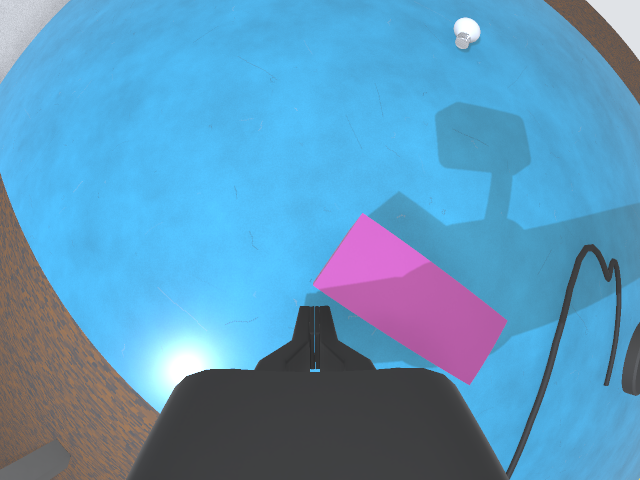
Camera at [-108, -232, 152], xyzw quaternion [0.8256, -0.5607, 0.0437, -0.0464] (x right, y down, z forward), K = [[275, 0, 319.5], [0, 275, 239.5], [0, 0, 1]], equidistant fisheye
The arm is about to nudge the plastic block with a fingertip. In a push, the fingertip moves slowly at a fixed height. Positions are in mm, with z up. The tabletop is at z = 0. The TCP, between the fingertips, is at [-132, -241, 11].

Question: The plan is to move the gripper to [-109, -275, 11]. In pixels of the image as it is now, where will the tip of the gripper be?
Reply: [390, 304]

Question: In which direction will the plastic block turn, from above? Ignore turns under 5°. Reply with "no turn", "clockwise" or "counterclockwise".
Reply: clockwise

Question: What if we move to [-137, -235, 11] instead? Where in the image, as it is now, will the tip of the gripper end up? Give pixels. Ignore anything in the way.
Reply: [300, 327]

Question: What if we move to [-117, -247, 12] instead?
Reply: [335, 300]

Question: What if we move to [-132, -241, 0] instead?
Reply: [314, 320]

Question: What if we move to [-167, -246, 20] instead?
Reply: [298, 390]
